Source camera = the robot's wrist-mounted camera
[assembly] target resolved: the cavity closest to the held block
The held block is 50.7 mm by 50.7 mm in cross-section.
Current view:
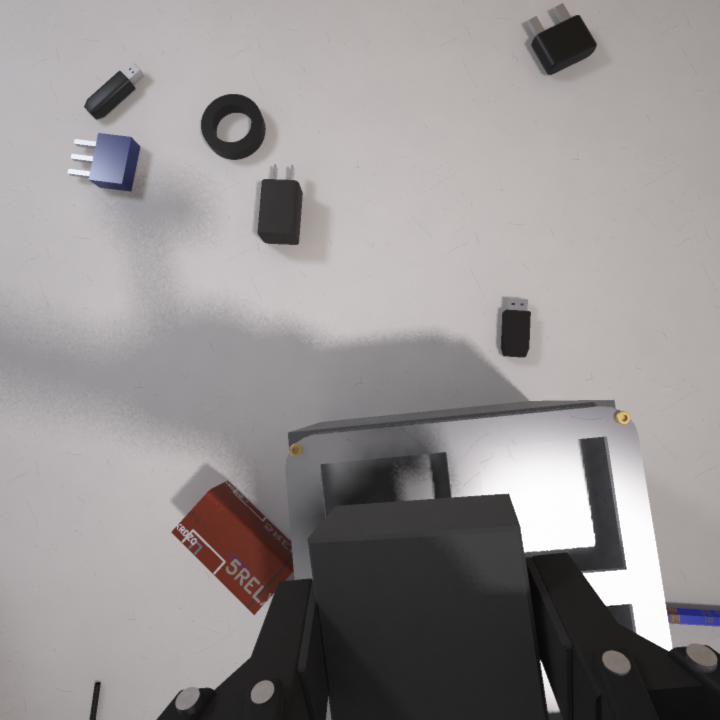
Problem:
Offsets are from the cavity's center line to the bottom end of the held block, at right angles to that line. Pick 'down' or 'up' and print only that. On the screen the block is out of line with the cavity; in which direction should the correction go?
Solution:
up
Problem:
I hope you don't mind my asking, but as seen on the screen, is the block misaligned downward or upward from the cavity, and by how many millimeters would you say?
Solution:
Downward, 3.7 mm
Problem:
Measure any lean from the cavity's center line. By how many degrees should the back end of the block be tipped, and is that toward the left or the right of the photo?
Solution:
10°, toward the right.
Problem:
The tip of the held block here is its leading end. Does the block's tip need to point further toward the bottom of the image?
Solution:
Yes
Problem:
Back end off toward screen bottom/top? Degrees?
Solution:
Toward screen bottom, 5°
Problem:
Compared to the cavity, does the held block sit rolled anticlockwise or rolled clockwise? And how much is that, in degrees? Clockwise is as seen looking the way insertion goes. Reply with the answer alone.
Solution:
2° anticlockwise
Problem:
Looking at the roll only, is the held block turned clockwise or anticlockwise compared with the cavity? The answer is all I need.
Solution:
anticlockwise
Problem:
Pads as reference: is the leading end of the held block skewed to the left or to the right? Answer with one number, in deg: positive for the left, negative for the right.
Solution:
-9
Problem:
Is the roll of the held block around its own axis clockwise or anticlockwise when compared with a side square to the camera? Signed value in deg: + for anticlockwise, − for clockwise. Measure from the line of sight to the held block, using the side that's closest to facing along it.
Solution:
16
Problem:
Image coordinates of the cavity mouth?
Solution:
(389, 523)
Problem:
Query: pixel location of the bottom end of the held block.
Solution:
(431, 586)
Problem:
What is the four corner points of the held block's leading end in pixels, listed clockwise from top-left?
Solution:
(339, 507), (506, 495), (531, 671), (361, 670)
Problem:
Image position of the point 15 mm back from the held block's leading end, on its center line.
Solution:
(427, 613)
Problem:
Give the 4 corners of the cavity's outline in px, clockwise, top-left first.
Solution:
(320, 464), (446, 451), (462, 584), (332, 595)
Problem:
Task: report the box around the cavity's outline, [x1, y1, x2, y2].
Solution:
[320, 451, 462, 595]
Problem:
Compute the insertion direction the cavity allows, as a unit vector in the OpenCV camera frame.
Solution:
[0.05, 0.09, 0.99]
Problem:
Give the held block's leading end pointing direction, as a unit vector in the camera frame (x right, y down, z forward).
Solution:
[0.22, 0.00, 0.98]
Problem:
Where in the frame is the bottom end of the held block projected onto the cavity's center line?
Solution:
(393, 572)
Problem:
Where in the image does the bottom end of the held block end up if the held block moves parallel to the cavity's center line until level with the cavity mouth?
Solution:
(416, 532)
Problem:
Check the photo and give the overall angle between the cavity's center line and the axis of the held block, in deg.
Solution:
11
